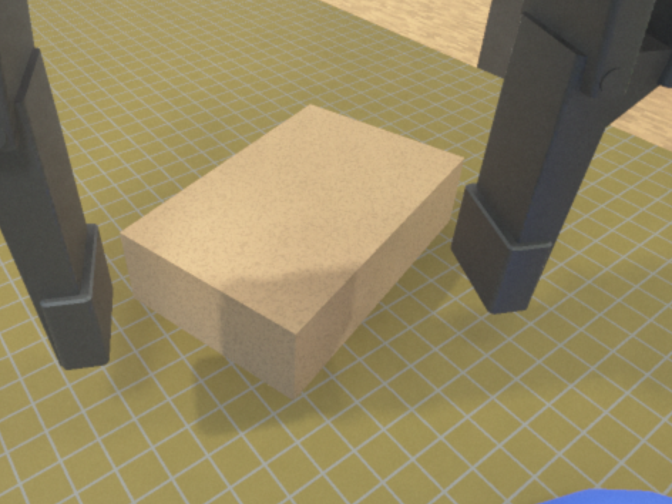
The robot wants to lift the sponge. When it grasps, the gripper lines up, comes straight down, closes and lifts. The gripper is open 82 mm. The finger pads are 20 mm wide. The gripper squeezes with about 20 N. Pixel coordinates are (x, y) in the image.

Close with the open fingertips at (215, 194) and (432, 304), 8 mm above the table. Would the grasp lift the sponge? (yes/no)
yes
